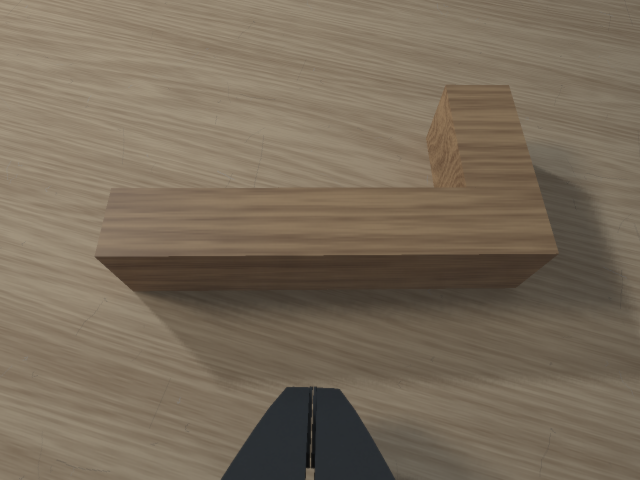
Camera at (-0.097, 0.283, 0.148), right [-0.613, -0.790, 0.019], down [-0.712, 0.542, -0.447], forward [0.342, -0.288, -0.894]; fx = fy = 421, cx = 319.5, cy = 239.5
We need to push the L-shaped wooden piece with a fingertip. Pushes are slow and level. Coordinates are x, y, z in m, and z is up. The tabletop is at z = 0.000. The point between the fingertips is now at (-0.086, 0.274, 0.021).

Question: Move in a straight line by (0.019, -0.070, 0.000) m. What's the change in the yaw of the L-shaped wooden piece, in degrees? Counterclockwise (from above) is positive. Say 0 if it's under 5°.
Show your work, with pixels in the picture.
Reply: The push goes from (312, 393) to (440, 218).
In the picture, it goes mostly up.
The center of mass is at (366, 219). Projected to the push's height, it's at (368, 212).
The push's line passes right of the center of mass.
Pushing up, right of the center of mass, turns it counterclockwise.
Answer: 12

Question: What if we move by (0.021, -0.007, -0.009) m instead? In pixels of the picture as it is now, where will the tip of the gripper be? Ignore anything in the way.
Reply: (288, 328)

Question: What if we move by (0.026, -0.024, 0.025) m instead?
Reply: (324, 245)

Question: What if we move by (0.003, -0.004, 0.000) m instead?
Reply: (318, 377)

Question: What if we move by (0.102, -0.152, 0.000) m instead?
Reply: (436, 5)
